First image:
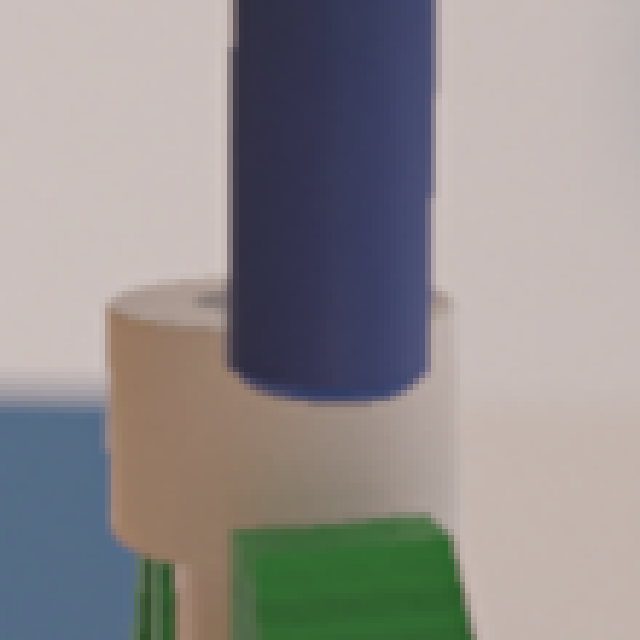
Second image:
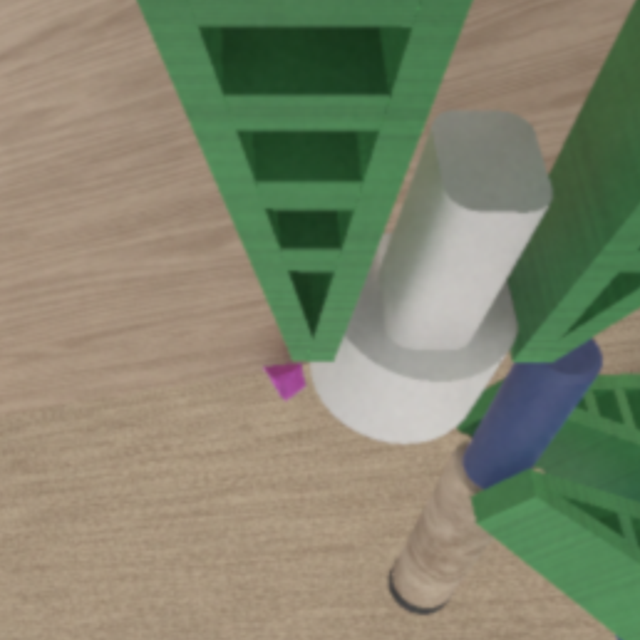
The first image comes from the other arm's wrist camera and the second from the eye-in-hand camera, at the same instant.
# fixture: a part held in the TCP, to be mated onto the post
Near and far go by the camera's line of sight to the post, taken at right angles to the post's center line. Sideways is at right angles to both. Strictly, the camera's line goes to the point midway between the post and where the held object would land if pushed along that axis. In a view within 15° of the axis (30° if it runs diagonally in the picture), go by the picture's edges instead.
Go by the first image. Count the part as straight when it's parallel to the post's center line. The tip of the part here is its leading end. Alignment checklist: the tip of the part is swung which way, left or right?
left

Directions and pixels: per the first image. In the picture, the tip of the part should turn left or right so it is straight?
right

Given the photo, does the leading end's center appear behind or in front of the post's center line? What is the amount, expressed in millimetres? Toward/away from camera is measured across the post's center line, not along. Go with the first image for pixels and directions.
Behind, 22.0 mm

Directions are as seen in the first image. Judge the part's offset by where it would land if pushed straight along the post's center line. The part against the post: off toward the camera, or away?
away

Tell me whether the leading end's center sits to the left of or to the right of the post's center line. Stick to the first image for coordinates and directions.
Left

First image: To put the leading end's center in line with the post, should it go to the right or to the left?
Right

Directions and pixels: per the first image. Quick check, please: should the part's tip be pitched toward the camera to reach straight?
Yes

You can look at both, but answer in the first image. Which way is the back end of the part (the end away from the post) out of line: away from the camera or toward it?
Toward it
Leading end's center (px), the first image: [276, 299]
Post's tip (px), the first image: [325, 383]
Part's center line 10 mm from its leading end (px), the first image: [281, 466]
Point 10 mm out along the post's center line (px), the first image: [321, 584]
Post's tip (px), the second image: [566, 349]
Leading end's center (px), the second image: [392, 371]
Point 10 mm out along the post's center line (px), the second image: [598, 297]
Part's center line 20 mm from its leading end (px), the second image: [442, 263]
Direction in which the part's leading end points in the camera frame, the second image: [-0.03, 0.48, 0.88]
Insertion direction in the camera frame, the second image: [0.03, 0.50, 0.86]
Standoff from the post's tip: 0.7 mm
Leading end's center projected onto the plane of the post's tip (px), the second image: [391, 375]
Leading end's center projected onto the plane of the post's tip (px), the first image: [276, 287]

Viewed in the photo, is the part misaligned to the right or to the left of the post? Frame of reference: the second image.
Left
